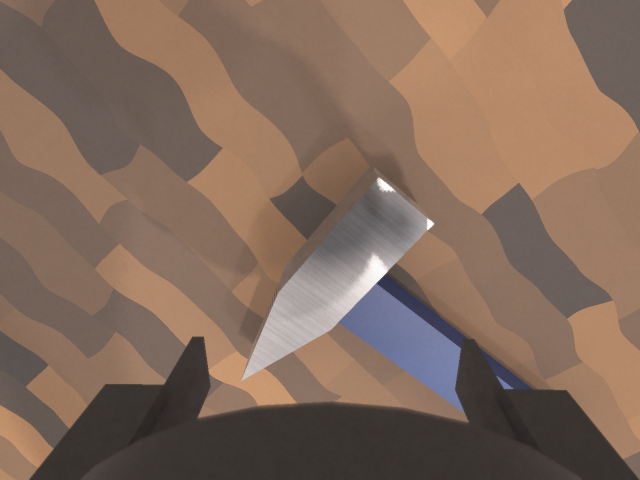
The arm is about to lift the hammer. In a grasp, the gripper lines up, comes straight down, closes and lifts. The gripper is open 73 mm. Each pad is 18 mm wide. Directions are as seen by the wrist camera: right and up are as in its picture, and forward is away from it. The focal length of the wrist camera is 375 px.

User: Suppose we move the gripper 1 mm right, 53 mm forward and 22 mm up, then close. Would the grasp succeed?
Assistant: Yes.

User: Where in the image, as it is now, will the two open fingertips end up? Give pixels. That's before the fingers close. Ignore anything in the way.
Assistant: (246, 272) and (414, 272)

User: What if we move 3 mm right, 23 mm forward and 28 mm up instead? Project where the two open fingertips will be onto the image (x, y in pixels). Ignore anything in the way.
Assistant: (234, 261) and (441, 261)

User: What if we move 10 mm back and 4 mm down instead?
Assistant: (197, 387) and (471, 391)
